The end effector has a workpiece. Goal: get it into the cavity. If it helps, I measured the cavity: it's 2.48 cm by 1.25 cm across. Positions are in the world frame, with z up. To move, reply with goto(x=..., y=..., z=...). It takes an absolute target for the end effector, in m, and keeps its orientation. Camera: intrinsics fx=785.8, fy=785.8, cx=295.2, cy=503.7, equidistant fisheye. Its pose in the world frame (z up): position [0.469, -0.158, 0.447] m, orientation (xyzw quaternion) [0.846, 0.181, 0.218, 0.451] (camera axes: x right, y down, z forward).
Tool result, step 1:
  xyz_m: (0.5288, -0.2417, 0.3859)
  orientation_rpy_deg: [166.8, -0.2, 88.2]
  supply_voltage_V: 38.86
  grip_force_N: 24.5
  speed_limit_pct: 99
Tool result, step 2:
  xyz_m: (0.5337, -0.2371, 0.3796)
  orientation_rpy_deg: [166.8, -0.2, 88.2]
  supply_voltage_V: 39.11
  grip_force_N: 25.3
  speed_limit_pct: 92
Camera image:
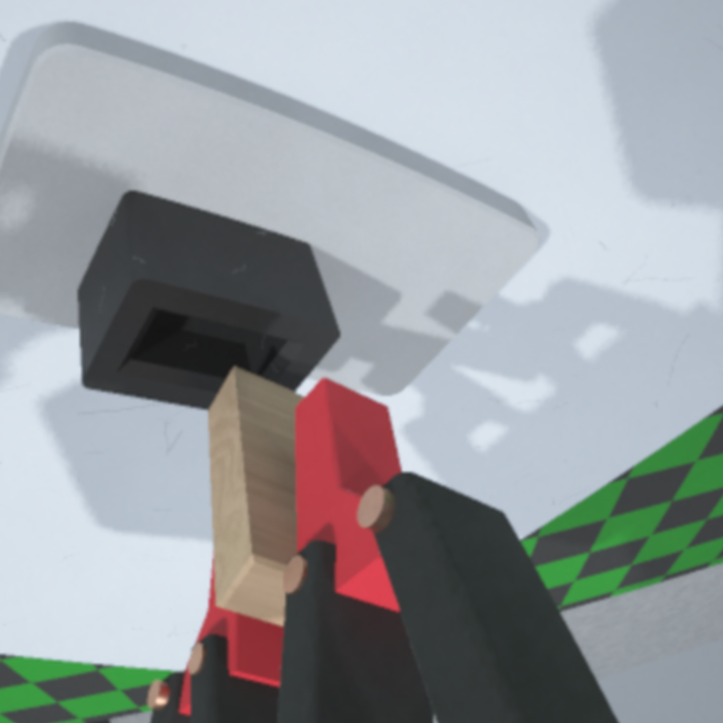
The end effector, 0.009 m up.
goto(x=0.5337, y=-0.2371, z=0.3886)
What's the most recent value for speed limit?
92%
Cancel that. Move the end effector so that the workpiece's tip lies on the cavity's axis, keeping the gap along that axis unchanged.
goto(x=0.5215, y=-0.2359, z=0.3796)
